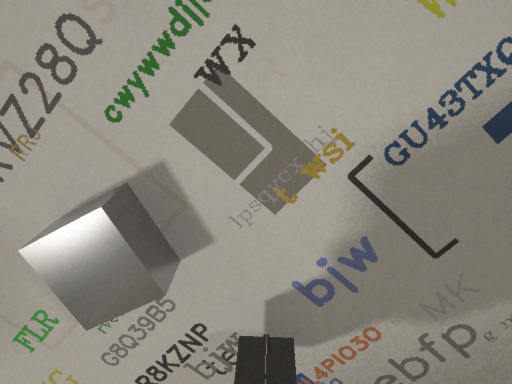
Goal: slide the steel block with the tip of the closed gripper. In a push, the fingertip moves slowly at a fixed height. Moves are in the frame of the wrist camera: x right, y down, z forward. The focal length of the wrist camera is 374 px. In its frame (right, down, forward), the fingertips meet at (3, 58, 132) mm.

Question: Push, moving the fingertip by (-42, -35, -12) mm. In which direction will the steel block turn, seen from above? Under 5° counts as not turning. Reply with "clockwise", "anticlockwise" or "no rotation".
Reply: anticlockwise
